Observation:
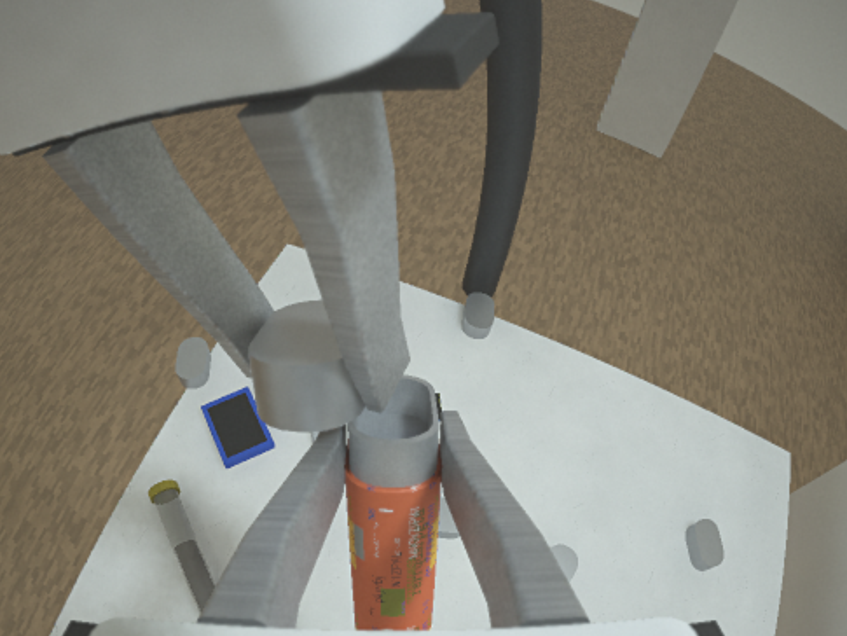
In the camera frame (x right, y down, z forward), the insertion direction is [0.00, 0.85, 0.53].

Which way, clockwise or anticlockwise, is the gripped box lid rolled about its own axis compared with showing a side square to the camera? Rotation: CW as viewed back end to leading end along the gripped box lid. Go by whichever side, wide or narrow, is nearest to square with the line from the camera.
clockwise
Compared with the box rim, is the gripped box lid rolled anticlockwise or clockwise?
clockwise
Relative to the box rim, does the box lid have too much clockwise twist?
Yes.
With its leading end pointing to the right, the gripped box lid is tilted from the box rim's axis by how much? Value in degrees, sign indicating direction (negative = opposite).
1
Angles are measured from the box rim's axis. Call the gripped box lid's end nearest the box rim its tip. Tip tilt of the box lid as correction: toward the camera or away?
As correction, the tip should be tilted 2° toward the camera.
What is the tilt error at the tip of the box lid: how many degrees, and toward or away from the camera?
2° away from the camera
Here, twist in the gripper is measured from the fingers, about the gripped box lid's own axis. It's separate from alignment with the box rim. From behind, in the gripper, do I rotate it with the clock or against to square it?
with
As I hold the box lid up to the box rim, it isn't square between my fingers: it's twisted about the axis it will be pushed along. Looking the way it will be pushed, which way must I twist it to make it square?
Clockwise
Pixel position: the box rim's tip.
(393,405)
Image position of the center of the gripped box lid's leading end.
(317,388)
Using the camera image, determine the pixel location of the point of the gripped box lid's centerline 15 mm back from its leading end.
(314,343)
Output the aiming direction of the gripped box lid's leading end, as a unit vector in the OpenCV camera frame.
[0.01, 0.83, 0.56]
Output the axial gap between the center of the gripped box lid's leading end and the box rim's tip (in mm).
6 mm
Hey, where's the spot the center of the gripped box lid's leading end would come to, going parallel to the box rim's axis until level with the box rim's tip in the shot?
(319,405)
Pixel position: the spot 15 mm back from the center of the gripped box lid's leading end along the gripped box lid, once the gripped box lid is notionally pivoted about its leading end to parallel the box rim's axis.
(314,342)
